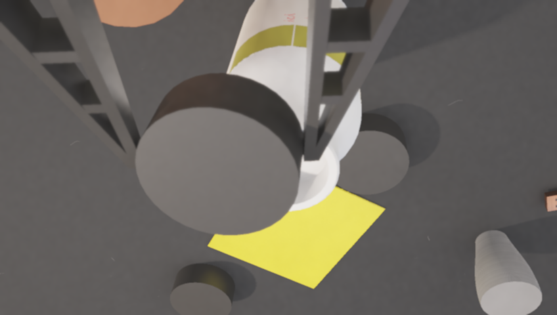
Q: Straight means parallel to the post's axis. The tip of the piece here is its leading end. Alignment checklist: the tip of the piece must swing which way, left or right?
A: left

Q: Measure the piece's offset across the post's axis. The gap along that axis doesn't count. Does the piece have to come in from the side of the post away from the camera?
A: No

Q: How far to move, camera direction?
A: 20 mm away from the camera.

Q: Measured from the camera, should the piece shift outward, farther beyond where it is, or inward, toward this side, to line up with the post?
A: Outward

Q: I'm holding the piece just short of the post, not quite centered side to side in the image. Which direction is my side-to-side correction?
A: Rightward.

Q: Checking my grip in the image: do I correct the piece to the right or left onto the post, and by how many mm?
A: Right, 19 mm

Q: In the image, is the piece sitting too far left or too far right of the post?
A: Left
